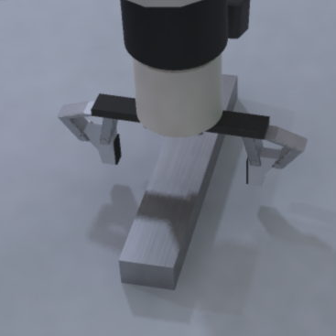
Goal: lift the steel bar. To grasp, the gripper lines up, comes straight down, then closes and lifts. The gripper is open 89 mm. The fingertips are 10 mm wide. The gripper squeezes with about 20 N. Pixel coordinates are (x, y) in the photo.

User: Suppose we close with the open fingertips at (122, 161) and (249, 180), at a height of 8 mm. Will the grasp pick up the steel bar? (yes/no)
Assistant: yes
